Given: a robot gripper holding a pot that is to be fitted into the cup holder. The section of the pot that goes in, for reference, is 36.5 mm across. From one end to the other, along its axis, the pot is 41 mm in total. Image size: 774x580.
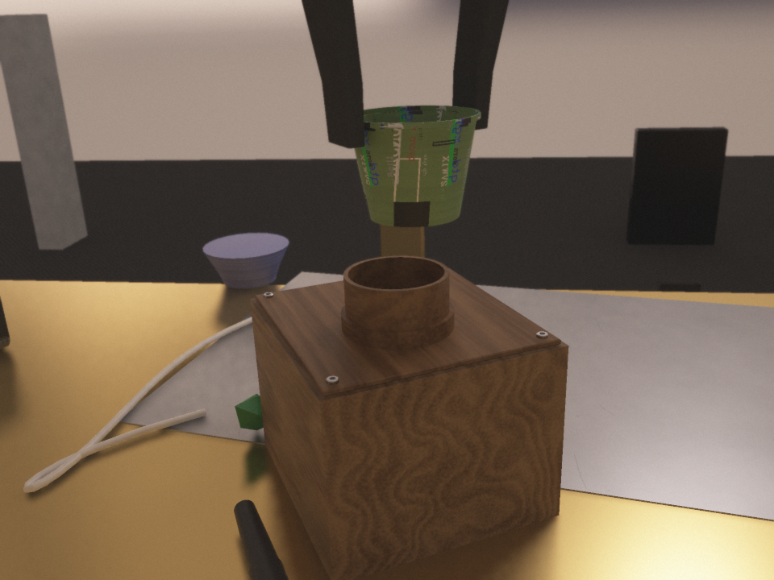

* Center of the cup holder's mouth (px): (396,272)
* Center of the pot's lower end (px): (414,215)
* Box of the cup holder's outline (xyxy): [347, 257, 444, 289]
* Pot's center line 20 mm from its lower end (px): (413,166)
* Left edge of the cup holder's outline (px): (348,273)
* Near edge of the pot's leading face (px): (415,227)
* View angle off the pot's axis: 75 degrees
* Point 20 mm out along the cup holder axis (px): (394,226)
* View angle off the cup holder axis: 71 degrees
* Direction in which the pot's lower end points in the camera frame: [0.03, 0.94, 0.35]
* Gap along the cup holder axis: 25.9 mm
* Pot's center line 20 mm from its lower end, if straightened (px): (413,166)
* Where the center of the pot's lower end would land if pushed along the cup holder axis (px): (415,275)
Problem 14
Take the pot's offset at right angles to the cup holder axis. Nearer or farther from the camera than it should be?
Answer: nearer
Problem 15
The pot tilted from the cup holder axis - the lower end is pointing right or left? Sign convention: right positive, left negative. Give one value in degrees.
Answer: 0
